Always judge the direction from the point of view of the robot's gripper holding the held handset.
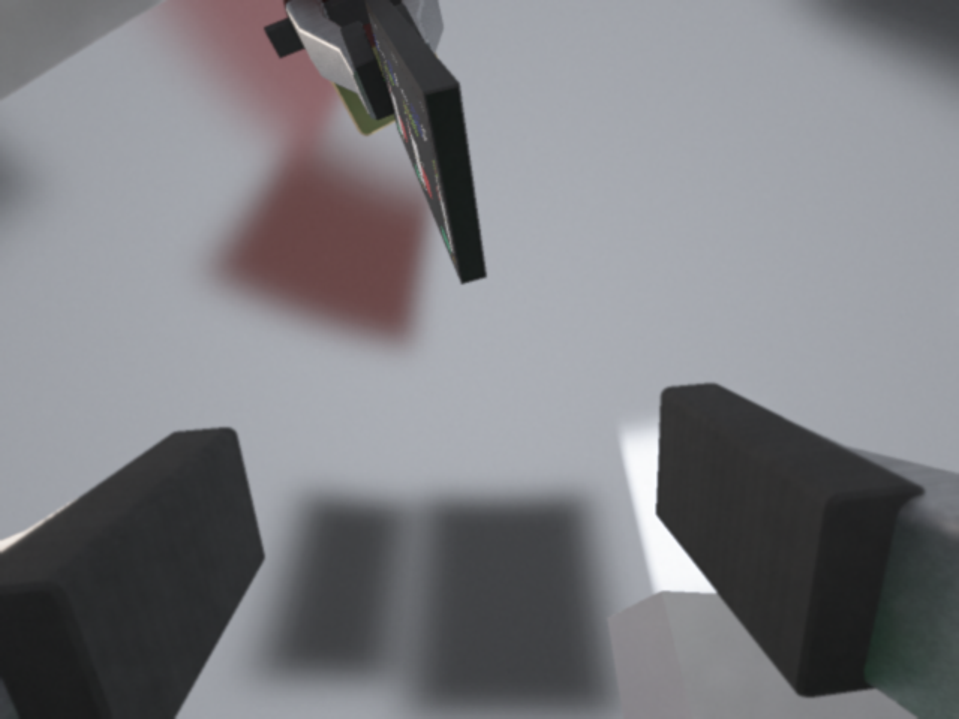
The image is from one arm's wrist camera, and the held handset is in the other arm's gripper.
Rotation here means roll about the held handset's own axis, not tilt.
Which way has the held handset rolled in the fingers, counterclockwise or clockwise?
Counterclockwise
